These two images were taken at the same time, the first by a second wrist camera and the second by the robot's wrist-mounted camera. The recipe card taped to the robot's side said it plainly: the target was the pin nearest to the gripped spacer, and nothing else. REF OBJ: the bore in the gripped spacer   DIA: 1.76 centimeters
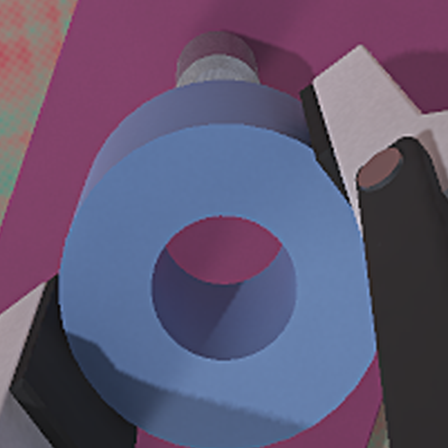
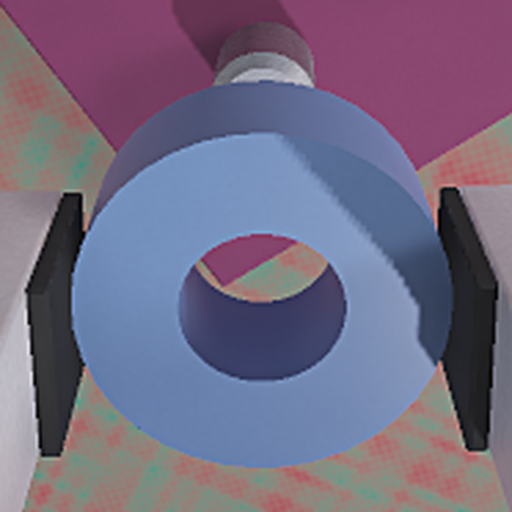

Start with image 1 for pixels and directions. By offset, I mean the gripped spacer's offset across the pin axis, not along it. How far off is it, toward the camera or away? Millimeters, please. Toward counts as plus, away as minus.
-0.8 mm
